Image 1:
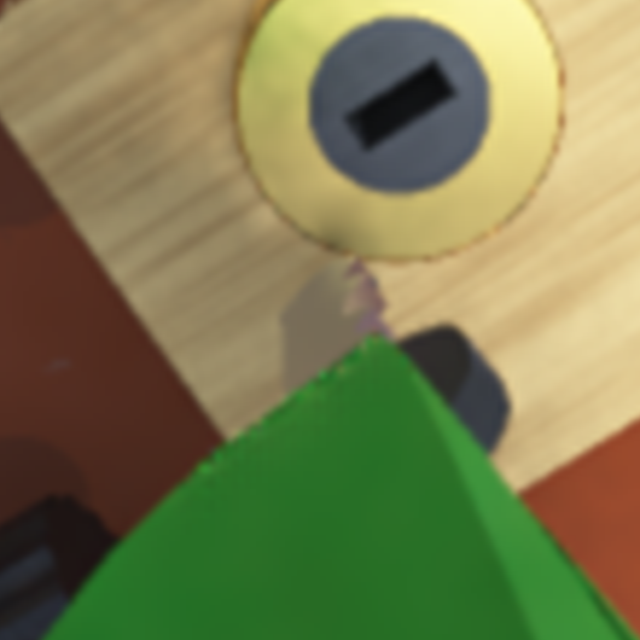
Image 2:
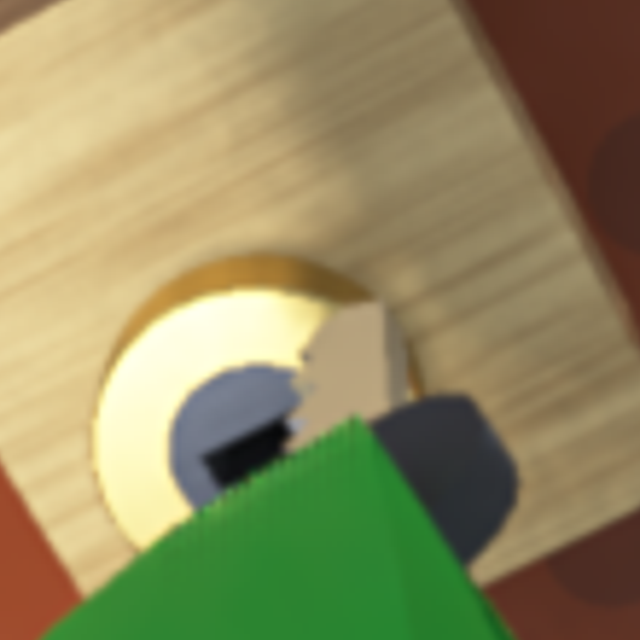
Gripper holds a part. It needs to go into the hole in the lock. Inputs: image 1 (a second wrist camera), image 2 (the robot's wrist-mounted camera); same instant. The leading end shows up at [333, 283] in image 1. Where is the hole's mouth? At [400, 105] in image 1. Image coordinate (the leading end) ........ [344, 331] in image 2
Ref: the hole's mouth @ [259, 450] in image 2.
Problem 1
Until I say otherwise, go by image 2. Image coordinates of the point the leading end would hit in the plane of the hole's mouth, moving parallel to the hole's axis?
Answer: [344, 302]

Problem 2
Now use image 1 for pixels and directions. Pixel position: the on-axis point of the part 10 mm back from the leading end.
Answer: [338, 328]

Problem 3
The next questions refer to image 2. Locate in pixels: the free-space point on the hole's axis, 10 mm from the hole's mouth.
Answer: [255, 503]

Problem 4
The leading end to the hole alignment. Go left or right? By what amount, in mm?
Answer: 6 mm left

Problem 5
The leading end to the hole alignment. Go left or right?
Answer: left

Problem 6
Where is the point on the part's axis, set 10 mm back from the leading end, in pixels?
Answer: [345, 381]

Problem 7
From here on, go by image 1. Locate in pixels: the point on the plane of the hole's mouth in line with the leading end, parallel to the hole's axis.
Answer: [330, 257]

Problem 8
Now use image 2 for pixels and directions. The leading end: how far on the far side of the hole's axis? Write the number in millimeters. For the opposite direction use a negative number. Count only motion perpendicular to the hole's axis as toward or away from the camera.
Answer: -11

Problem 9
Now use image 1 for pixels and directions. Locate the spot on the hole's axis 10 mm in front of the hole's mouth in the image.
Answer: [409, 138]

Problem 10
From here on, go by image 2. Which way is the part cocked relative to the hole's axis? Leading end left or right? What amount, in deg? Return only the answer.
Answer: 0°

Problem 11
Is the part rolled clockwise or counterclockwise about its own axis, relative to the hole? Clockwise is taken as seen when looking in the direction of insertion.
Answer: counterclockwise

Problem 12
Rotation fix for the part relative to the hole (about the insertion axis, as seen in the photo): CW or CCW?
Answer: CW

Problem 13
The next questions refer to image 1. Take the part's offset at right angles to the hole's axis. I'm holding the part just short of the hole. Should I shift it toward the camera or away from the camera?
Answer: I should shift it toward the camera.
